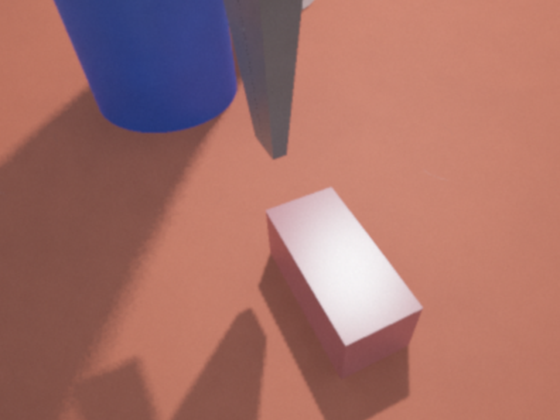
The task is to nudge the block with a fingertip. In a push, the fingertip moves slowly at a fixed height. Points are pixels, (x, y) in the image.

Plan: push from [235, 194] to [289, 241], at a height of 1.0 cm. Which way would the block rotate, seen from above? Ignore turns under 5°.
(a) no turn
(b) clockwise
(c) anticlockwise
a
